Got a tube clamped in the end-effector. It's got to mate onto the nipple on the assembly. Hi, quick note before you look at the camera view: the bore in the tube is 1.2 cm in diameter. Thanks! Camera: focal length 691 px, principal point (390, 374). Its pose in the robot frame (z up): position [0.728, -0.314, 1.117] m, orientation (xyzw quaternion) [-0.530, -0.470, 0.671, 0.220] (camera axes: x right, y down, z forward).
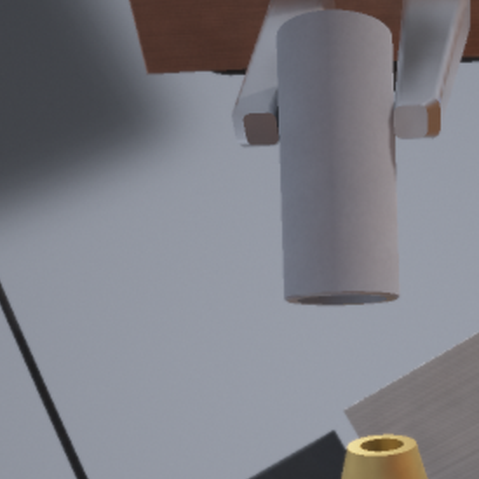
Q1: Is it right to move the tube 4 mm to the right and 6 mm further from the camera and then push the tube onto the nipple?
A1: No. That move goes the wrong way. Tilt the tube's back end 11 deg nearer to the camera, pivoting on its leading end. Move the tube 4 mm to the right and 6 mm nearer to the camera. Then slide it straight on.
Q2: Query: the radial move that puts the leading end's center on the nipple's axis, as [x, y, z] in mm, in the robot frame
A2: [3.9, 5.3, -2.9]
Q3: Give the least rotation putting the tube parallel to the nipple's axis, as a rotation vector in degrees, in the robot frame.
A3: [-2, 9, -5]
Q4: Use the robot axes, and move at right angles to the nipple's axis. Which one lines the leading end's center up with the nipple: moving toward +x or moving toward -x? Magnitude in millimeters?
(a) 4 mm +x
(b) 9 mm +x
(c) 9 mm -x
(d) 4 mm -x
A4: a
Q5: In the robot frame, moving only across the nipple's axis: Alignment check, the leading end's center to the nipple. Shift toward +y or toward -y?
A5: +y
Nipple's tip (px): (381, 444)
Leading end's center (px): (342, 300)
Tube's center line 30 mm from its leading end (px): (335, 74)
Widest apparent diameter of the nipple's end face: 69 px
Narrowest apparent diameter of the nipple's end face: 20 px
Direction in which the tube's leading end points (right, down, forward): [0.03, 1.00, 0.01]
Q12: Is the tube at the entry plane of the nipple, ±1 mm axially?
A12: No
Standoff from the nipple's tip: 19 mm
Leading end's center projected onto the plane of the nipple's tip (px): (351, 434)
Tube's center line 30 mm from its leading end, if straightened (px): (326, 60)
